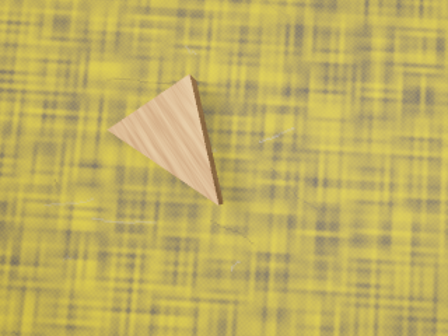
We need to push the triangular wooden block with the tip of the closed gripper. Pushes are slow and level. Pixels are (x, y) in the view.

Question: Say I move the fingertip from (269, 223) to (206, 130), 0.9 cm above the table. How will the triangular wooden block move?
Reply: It slides along with almost no turn.
